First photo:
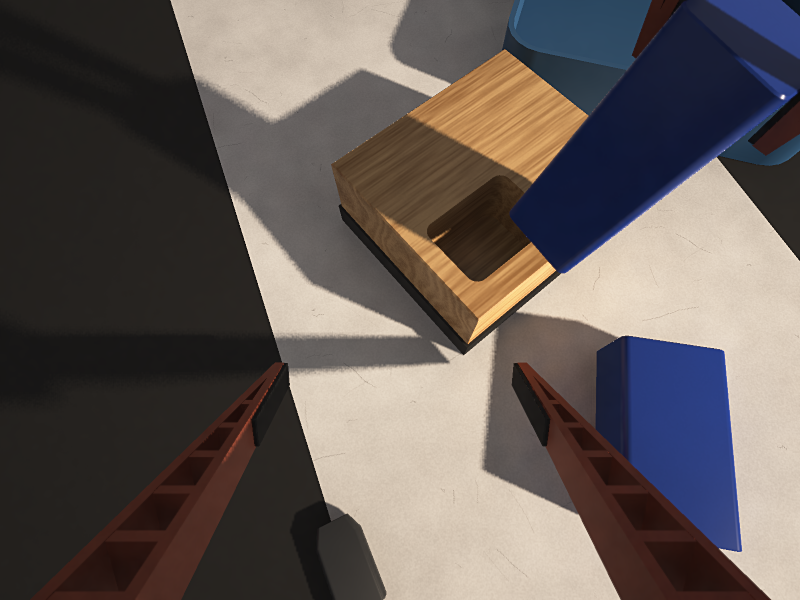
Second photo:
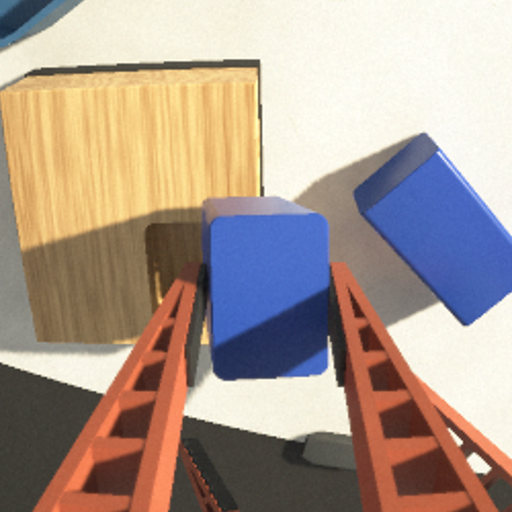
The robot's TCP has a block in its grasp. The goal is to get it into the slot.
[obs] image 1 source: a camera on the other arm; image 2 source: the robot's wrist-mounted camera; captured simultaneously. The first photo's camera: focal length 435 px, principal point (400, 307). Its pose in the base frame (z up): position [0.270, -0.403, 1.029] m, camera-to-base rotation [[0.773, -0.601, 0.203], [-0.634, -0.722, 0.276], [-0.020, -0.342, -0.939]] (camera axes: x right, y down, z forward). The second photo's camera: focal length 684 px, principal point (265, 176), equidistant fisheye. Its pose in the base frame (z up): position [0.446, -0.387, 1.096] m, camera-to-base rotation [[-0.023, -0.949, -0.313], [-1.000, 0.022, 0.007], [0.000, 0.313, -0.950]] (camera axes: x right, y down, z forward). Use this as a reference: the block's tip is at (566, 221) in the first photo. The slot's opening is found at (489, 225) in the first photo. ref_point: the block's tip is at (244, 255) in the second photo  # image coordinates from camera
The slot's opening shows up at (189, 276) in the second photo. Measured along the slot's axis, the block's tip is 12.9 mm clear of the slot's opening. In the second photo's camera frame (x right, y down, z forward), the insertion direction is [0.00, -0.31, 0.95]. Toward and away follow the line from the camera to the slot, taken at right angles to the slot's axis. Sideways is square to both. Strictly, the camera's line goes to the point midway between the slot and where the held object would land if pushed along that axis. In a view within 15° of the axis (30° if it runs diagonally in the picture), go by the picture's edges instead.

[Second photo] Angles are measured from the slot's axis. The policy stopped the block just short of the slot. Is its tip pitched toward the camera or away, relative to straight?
Its tip is pitched away from the camera.
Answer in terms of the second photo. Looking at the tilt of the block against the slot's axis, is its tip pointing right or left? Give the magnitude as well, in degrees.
left, 4 degrees
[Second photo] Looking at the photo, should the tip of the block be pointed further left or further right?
It should be pointed further right.
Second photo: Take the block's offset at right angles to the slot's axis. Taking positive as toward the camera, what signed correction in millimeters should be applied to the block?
-16.7 mm
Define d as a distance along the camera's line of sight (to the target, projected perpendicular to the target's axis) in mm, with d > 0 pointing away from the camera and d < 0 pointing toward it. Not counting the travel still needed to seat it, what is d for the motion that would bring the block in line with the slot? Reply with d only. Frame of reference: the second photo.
16.7
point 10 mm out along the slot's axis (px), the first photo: (494, 210)
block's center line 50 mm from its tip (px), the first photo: (701, 93)
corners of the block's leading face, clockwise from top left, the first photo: (506, 213), (572, 175), (621, 228), (560, 275)
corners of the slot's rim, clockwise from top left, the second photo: (143, 223), (229, 221), (234, 326), (153, 326)
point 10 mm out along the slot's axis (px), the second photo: (186, 290)
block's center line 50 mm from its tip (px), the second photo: (262, 286)
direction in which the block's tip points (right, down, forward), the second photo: [-0.12, -0.03, 0.99]
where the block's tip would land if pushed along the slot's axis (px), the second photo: (245, 239)
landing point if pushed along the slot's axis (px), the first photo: (554, 240)
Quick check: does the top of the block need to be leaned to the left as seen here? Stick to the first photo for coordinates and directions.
Yes.
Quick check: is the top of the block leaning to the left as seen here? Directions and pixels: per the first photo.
No.
